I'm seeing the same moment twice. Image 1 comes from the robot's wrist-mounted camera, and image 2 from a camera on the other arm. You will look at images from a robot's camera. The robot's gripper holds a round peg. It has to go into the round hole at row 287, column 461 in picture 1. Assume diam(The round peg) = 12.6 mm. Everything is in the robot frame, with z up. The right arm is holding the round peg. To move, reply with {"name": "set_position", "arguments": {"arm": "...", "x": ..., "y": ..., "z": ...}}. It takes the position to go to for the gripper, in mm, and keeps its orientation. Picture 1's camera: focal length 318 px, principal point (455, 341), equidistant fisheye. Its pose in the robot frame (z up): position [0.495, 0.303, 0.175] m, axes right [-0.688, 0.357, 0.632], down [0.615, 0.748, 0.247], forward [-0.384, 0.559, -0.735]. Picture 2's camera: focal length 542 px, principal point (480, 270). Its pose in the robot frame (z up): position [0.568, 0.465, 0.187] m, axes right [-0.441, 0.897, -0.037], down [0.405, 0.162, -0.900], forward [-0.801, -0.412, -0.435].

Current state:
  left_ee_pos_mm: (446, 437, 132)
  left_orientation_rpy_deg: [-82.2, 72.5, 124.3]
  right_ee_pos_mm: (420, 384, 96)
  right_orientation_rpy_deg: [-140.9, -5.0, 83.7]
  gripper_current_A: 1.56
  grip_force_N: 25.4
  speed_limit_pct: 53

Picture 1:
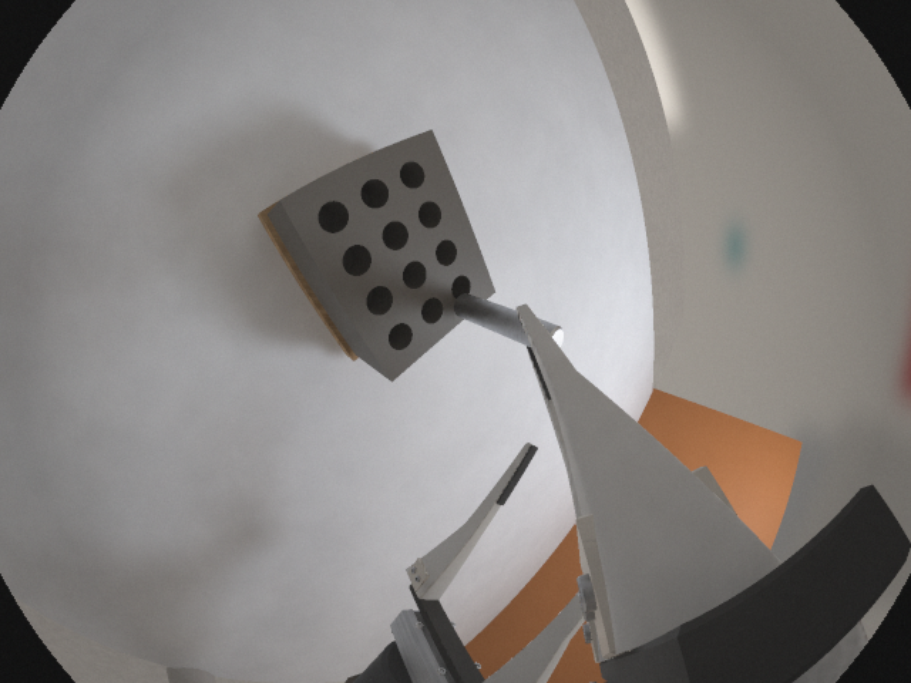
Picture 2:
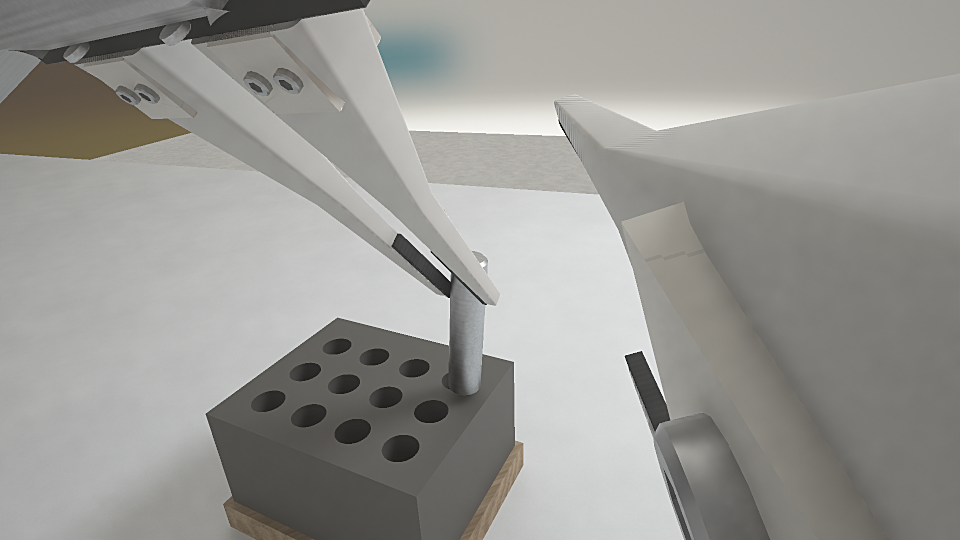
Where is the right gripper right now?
(420, 384, 96)

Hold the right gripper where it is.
{"name": "set_position", "arguments": {"arm": "right", "x": 420, "y": 384, "z": 96}}

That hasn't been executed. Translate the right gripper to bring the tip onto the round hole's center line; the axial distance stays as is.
{"name": "set_position", "arguments": {"arm": "right", "x": 414, "y": 378, "z": 96}}
